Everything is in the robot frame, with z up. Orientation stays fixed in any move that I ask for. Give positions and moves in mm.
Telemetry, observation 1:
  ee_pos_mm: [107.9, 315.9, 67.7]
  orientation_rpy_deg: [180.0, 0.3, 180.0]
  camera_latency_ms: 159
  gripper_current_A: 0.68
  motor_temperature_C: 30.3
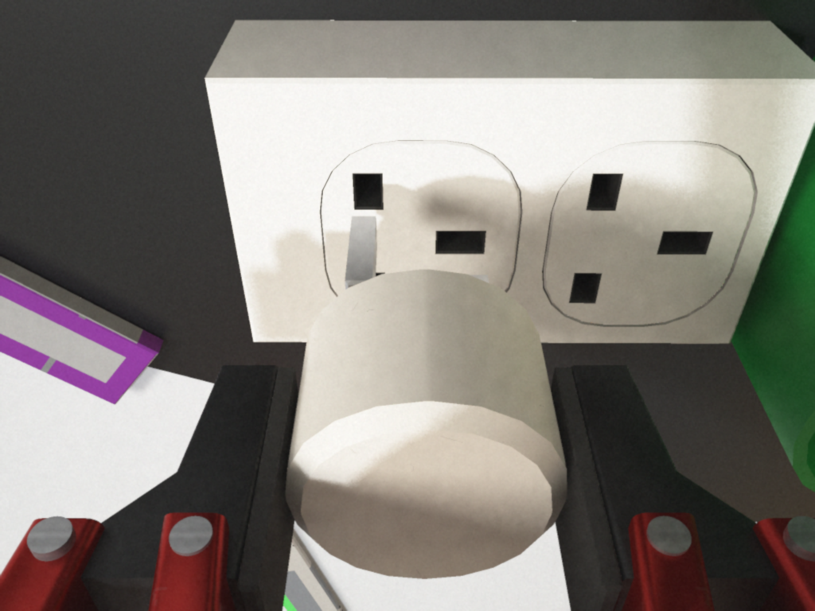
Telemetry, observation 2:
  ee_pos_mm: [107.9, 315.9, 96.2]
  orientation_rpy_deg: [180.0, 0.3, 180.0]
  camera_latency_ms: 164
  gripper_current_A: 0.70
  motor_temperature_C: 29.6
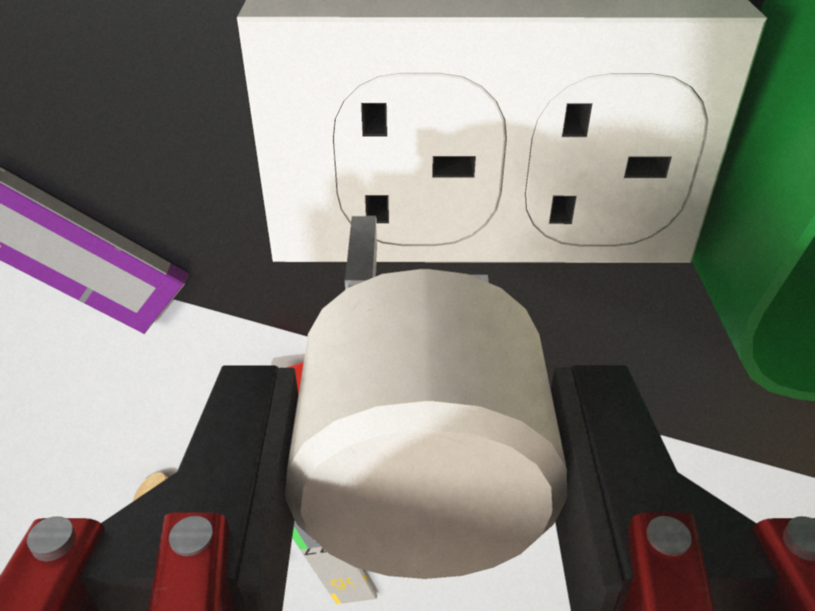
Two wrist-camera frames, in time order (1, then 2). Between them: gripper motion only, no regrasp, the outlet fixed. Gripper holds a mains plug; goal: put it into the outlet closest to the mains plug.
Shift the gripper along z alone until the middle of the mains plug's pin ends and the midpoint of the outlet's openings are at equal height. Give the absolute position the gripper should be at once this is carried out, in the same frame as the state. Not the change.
[107.9, 315.9, 55.7]
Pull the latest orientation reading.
[180.0, 0.3, 180.0]
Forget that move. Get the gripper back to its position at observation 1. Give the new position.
[107.9, 315.9, 67.7]
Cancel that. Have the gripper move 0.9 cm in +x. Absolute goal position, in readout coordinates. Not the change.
[116.9, 315.9, 96.2]
